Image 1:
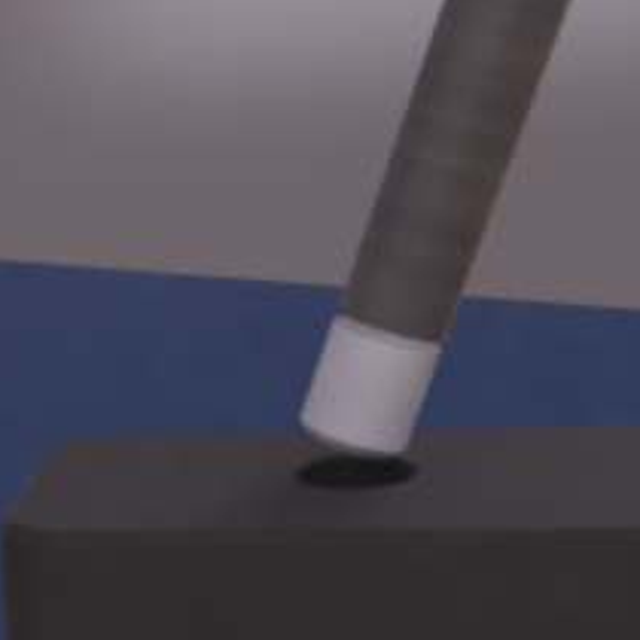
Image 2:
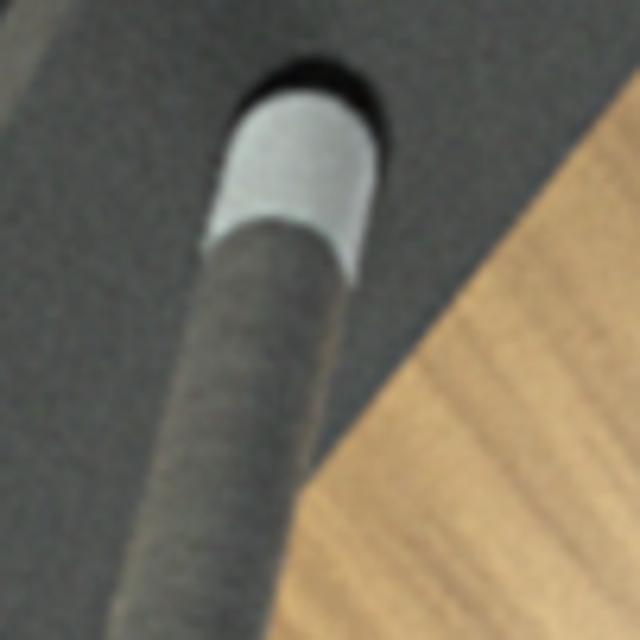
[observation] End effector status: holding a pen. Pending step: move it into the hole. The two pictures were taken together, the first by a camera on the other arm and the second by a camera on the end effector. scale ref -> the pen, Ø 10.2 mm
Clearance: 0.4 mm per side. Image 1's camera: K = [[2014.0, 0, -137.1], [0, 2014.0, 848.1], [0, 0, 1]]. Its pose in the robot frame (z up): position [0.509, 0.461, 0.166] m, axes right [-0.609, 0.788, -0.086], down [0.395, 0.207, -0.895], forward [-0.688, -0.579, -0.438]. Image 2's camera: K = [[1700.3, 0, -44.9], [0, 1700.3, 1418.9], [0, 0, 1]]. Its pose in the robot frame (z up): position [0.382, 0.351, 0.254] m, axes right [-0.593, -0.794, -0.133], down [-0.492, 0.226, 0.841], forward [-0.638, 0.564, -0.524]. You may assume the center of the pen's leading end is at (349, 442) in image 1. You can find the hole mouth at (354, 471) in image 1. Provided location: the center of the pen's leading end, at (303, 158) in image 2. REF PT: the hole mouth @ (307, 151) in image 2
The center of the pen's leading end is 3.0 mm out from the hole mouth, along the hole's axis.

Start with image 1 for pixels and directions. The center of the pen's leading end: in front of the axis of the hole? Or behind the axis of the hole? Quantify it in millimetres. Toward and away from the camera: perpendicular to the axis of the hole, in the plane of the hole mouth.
1 mm in front

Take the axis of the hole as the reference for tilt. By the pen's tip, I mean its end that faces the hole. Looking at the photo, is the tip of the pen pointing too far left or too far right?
It's pointing too far left.

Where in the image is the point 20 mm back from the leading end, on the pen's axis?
(424, 231)

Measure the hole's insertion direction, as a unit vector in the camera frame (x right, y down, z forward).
[0.09, 0.90, 0.44]

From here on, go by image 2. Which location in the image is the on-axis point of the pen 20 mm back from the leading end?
(249, 385)

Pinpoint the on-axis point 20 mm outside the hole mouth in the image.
(299, 289)

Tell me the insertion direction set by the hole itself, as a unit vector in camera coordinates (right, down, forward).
[0.13, -0.84, 0.52]

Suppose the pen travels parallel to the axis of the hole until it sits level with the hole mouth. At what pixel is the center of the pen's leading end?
(304, 139)

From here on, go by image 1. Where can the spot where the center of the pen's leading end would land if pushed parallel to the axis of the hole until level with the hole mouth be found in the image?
(348, 473)
